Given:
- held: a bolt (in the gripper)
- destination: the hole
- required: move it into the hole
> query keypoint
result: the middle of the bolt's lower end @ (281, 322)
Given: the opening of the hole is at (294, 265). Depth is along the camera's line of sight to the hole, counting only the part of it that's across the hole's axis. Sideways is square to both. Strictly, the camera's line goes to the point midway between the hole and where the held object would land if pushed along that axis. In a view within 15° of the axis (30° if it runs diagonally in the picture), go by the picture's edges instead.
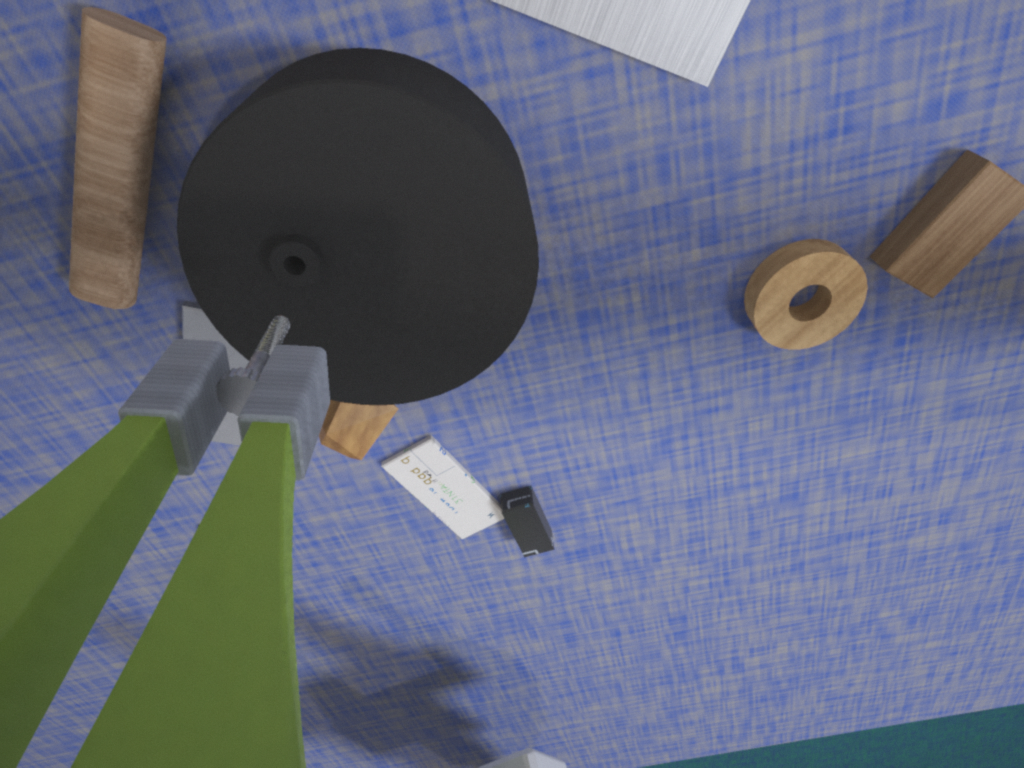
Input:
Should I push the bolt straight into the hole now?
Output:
No. Tilt the bolt's tail end 3 deg to the right, pivoting on its leading end. Move the bolt 2.6 mm to the left and 1.9 mm away from the viewer. Then guide it straight in.

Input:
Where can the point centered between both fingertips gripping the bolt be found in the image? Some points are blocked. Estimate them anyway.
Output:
(254, 372)

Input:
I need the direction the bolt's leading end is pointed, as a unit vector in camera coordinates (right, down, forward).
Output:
[-0.03, -0.56, 0.83]

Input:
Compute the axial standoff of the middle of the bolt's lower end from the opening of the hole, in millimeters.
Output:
28.9 mm

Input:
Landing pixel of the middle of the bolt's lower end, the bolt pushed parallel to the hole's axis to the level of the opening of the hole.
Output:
(306, 264)

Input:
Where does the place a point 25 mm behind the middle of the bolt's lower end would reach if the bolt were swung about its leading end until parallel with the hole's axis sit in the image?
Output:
(252, 391)

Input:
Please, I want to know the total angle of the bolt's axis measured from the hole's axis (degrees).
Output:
3 deg
